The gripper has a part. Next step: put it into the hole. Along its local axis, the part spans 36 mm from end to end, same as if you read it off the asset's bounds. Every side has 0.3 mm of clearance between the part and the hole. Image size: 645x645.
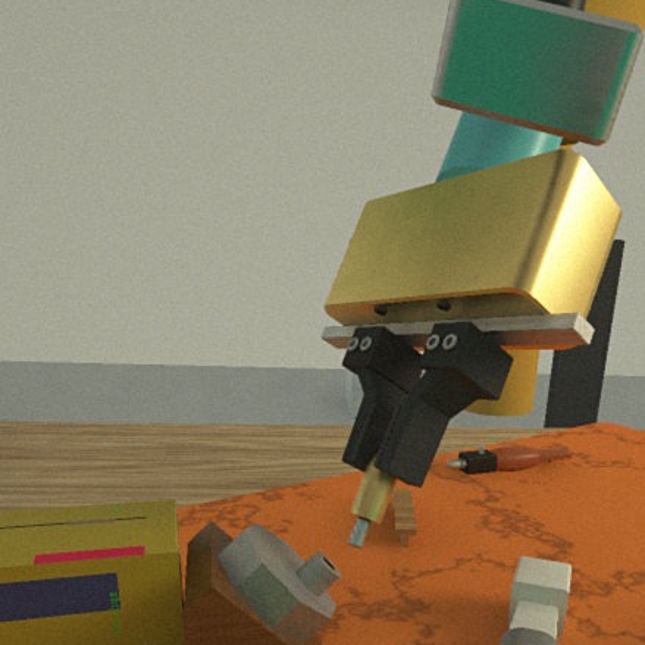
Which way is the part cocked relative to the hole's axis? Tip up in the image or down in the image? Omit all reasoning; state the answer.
Down
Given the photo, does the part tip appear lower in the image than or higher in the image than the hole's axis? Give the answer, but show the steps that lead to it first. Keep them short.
Tip at (354, 546), hole at (329, 563)
Gap along the axis ≈ 11.1 mm
Pushed straight in, it lands at (332, 567)
Its miss has a component of 4.7 px down in the image
Scale that way ≈ 2.75 px/mm
Offset = 4.7 / 2.75 = 1.7 mm
So: Lower
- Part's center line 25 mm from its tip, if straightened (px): (404, 499)
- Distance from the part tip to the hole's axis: 1.8 mm
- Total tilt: 29°
